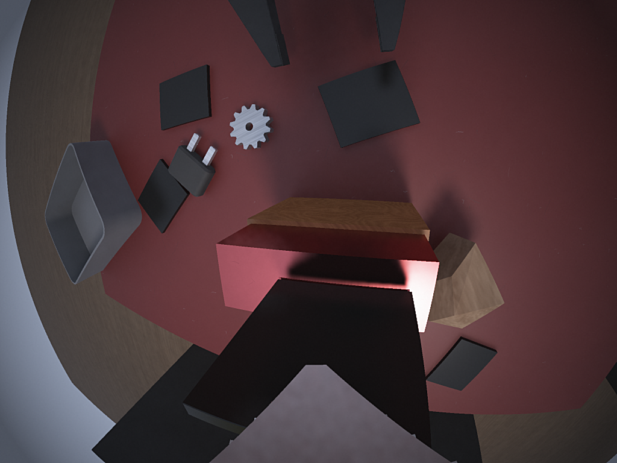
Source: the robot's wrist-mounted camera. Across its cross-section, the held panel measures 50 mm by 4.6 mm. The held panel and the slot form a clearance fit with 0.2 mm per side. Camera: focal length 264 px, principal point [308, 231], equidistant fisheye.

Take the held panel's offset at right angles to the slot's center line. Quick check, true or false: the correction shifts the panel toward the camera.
False
